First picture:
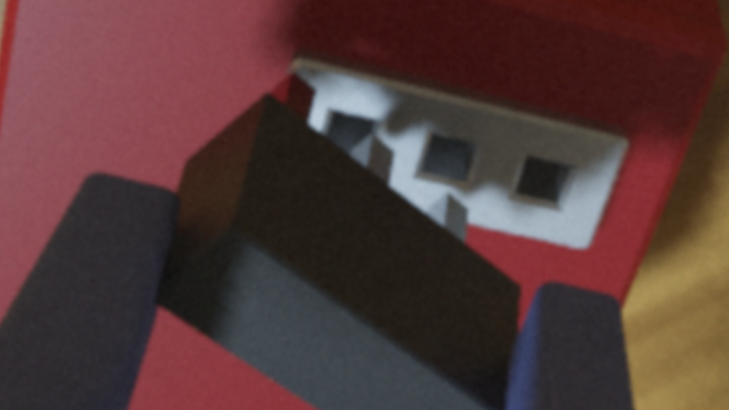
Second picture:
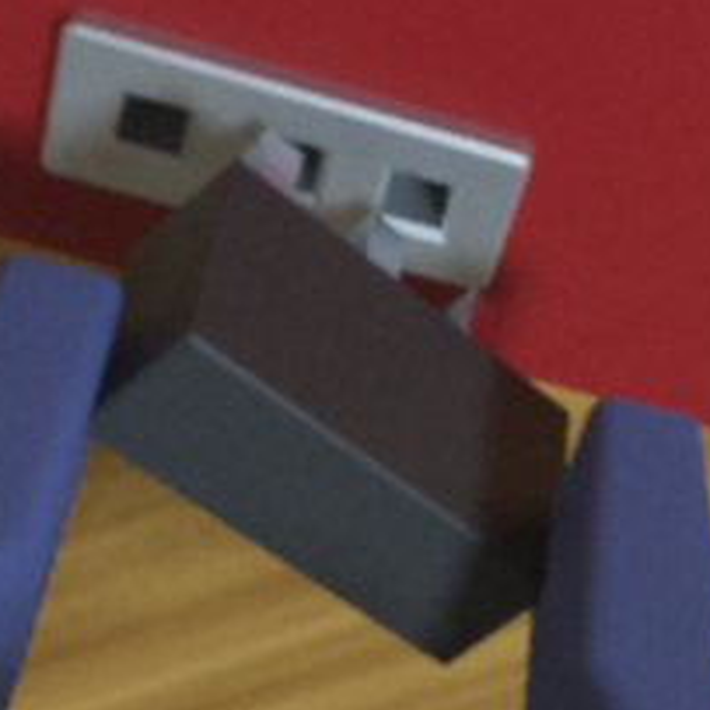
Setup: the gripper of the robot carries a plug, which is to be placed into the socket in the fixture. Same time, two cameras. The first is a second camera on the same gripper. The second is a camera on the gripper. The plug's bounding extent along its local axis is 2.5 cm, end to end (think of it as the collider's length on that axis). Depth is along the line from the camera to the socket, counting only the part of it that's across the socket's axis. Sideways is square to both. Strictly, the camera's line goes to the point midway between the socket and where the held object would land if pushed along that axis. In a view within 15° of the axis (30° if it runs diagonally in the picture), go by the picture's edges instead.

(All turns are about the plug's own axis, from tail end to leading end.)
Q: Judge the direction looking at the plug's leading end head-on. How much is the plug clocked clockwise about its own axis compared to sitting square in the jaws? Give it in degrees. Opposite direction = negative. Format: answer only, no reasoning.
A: -29
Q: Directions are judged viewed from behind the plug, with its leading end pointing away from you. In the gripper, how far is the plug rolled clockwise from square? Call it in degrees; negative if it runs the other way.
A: 29
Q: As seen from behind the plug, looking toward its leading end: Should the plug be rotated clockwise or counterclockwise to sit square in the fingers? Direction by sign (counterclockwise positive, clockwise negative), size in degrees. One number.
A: 29
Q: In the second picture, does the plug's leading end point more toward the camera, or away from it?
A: Away
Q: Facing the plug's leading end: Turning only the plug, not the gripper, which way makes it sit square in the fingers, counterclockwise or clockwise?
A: Clockwise
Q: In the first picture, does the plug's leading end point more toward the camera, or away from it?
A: Away
